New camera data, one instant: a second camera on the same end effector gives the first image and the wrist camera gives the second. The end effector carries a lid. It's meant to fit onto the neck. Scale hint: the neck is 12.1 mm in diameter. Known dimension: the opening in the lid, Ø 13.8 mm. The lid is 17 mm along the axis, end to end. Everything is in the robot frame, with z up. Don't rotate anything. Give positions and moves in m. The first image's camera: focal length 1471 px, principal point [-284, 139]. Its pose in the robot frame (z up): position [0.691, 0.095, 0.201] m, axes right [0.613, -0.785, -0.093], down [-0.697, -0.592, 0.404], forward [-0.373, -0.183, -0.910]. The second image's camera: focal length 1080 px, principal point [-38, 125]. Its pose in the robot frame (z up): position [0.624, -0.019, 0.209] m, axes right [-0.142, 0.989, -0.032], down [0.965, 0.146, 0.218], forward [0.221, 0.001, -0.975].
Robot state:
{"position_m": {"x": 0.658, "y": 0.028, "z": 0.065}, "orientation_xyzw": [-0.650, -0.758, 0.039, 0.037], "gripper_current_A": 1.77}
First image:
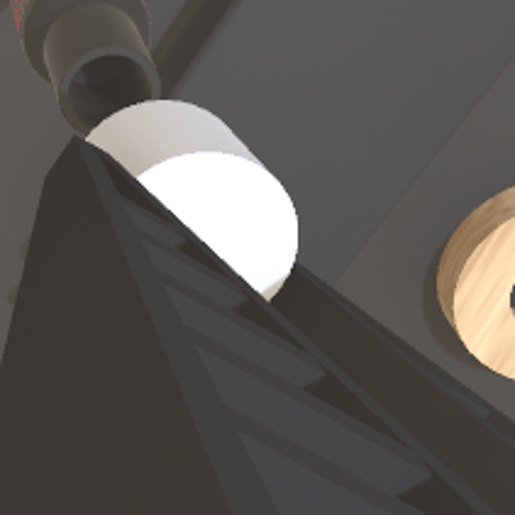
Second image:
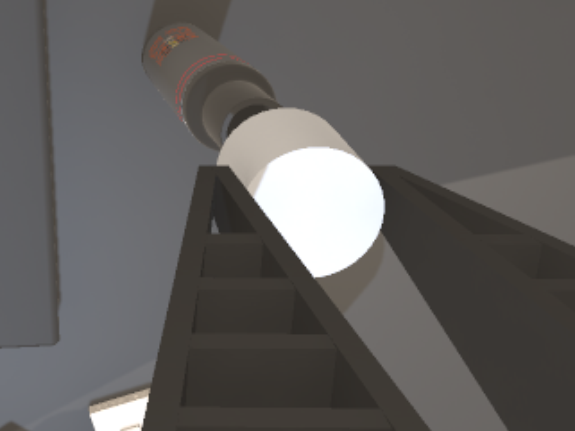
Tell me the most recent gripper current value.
1.77 A
